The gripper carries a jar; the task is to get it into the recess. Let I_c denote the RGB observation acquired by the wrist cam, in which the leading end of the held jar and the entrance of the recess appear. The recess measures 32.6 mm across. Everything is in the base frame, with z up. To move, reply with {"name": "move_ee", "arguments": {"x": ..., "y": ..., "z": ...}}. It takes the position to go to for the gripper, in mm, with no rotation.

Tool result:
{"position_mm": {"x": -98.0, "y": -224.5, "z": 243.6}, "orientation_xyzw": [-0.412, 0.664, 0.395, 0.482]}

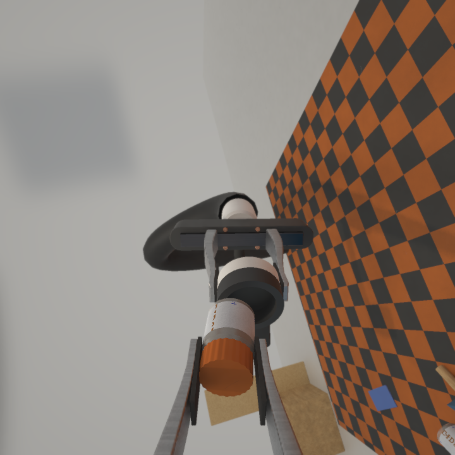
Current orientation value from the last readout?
[-0.412, 0.664, 0.395, 0.482]
